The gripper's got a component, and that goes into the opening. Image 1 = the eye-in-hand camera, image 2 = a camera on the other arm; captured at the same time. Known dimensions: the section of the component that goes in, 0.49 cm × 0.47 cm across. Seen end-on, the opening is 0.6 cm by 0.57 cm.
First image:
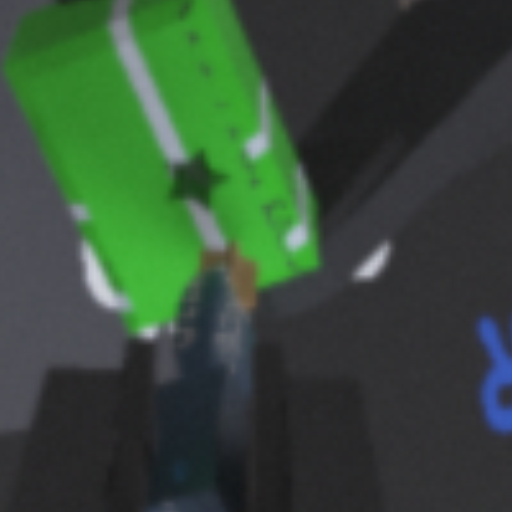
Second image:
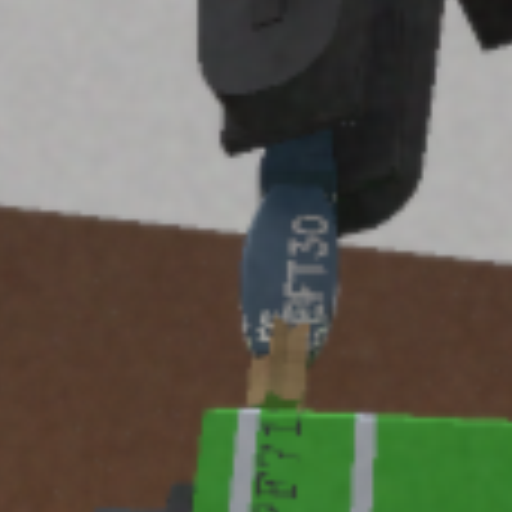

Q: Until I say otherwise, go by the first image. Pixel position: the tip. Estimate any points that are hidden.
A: (228, 263)
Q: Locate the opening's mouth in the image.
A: (194, 179)
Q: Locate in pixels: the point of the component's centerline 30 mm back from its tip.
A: (203, 454)
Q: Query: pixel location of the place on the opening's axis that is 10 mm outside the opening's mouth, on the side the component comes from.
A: (190, 227)
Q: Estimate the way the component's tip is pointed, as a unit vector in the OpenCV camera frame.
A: [0.04, -0.43, 0.90]
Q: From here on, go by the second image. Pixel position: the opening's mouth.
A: (357, 450)
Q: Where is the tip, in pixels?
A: (278, 408)
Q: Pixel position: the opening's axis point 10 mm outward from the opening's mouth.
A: (362, 351)
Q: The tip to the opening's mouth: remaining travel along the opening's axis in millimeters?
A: 3.5 mm
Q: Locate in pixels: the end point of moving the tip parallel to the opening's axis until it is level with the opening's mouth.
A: (275, 444)
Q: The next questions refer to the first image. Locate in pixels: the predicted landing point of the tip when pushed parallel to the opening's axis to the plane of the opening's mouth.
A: (228, 246)
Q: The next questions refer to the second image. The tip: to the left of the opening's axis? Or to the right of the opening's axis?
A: left
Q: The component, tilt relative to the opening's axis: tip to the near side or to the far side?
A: near side
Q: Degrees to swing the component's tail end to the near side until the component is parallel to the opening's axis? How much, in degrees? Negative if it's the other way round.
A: +3
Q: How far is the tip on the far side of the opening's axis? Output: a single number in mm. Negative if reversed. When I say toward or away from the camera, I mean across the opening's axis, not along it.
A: 0.0
